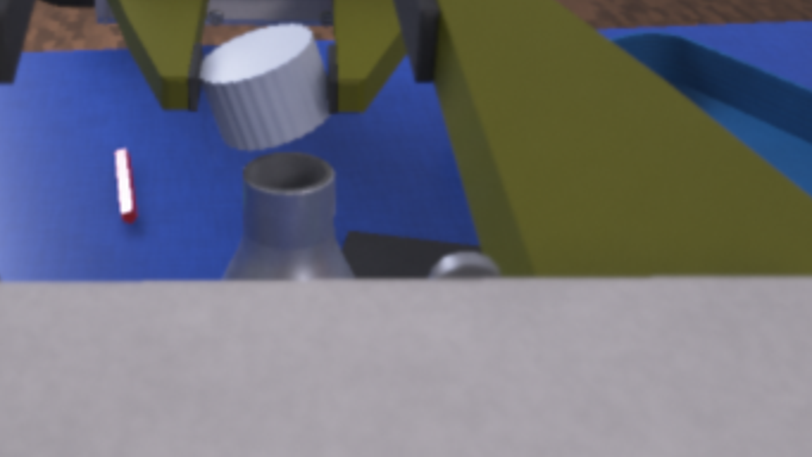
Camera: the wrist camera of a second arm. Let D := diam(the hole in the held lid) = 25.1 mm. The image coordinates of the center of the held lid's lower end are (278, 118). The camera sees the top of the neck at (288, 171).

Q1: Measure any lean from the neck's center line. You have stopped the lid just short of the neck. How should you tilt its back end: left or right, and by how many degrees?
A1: Right, 18°
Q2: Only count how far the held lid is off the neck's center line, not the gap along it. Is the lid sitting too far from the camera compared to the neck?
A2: Yes
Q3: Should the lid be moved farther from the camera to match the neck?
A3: No
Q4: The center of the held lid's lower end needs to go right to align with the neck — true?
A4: Yes
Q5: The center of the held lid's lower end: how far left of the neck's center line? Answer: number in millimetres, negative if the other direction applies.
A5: 2.4
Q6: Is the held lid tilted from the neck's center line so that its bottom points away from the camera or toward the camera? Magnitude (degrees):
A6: Away, 1°
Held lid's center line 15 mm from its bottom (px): (259, 67)
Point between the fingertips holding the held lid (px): (262, 96)
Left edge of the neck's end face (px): (244, 171)
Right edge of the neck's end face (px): (332, 171)
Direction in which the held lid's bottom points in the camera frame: [0.33, 0.90, 0.29]
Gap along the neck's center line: 11.1 mm
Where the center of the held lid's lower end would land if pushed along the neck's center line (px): (279, 157)
